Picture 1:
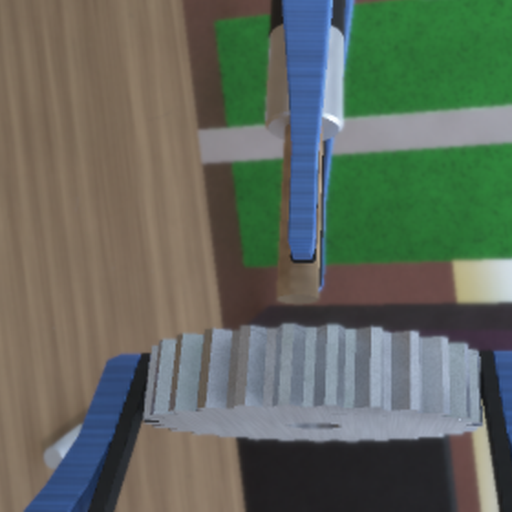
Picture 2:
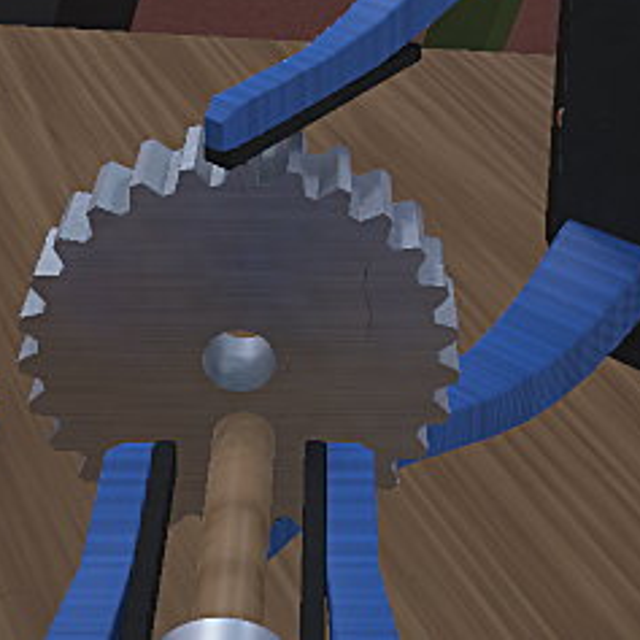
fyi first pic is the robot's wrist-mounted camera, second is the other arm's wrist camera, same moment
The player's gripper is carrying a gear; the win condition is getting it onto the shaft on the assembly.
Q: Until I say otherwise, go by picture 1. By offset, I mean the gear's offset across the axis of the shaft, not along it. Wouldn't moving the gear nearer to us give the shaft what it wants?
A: Yes
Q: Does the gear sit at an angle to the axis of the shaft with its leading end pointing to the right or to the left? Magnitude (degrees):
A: 1° right
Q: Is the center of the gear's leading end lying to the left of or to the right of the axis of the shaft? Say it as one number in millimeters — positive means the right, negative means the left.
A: 3.6
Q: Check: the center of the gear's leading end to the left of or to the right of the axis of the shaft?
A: right
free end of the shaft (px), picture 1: [297, 299]
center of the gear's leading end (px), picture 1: [316, 357]
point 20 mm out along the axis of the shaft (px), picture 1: [293, 425]
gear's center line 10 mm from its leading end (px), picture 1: [314, 421]
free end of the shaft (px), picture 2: [243, 437]
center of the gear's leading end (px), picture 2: [239, 361]
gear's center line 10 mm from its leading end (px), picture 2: [244, 312]
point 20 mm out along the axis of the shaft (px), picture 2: [253, 330]
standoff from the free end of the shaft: 9.3 mm
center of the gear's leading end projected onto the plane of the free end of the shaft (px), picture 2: [233, 413]
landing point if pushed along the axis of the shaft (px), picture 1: [318, 300]
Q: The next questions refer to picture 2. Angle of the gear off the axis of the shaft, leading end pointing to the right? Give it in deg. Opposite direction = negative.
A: 0
